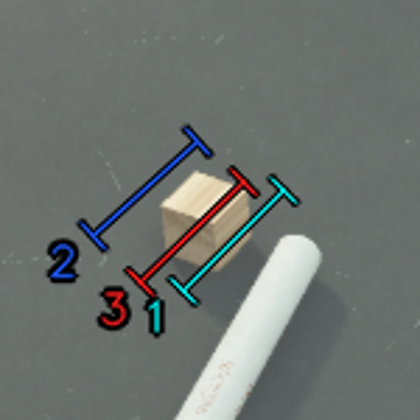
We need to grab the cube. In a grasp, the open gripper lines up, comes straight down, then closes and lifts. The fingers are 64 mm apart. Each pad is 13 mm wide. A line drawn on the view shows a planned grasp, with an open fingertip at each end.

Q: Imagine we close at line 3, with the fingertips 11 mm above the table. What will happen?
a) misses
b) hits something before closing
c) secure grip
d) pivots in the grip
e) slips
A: c
